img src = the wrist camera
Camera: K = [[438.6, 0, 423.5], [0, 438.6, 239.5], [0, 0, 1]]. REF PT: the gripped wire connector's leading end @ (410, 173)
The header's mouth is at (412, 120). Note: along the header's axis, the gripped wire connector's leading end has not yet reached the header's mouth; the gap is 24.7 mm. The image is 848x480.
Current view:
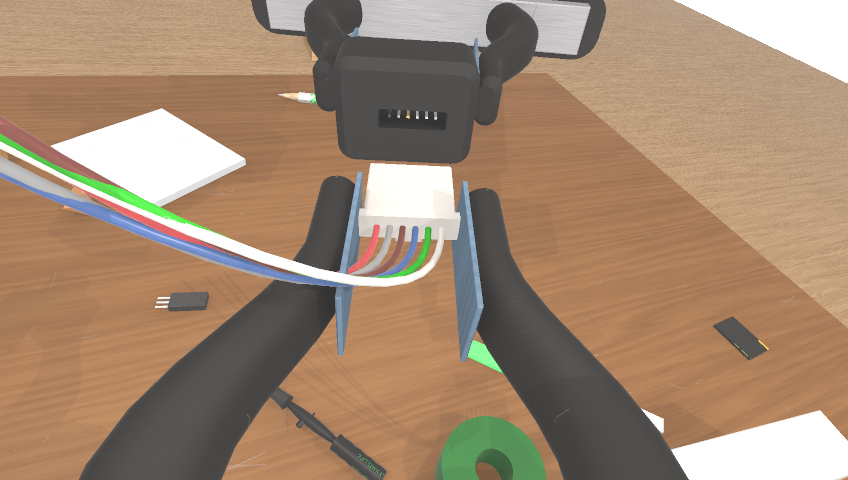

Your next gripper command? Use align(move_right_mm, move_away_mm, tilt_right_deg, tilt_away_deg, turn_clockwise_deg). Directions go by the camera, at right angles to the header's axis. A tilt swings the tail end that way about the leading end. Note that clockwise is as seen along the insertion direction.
align(0.1, 0.0, 0, 0, 0)
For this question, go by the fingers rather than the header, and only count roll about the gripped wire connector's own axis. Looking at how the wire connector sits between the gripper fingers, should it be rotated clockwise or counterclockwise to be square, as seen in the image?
Clockwise
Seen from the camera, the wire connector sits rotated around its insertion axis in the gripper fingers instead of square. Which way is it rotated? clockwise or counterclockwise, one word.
counterclockwise
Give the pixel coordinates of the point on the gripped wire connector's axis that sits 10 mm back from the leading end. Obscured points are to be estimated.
(409, 201)
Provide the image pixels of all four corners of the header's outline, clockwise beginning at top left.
(377, 108), (447, 112), (446, 130), (378, 127)
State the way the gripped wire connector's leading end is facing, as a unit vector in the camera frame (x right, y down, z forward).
[-0.01, -0.69, 0.73]
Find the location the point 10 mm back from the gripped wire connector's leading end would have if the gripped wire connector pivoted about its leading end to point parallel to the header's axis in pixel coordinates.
(409, 201)
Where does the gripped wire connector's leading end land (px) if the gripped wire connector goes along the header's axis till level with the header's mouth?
(412, 119)
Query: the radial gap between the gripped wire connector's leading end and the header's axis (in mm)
0.1 mm
